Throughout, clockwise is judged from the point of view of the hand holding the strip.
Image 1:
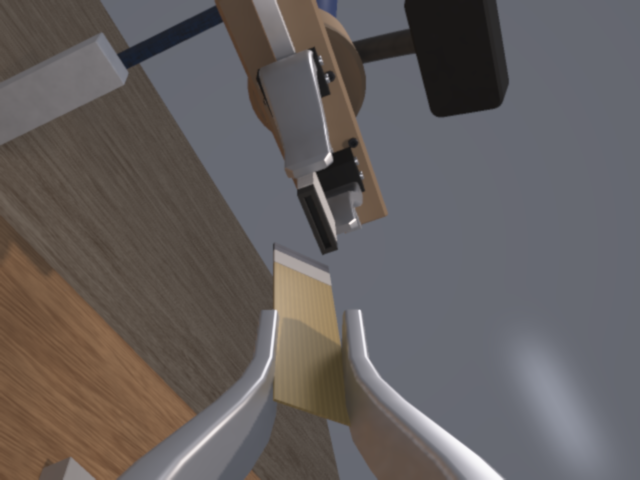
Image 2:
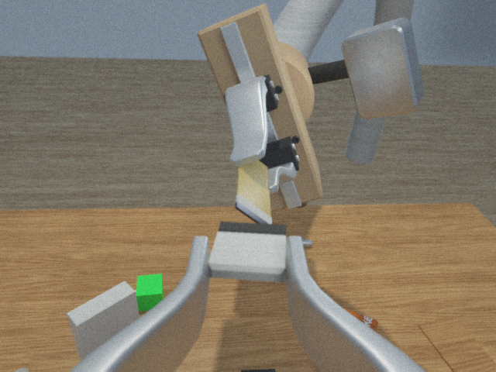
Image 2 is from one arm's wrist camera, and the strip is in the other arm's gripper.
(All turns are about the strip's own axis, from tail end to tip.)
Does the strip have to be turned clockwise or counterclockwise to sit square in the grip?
counterclockwise
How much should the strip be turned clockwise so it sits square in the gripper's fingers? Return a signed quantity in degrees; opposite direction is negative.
-30
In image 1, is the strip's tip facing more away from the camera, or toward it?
away
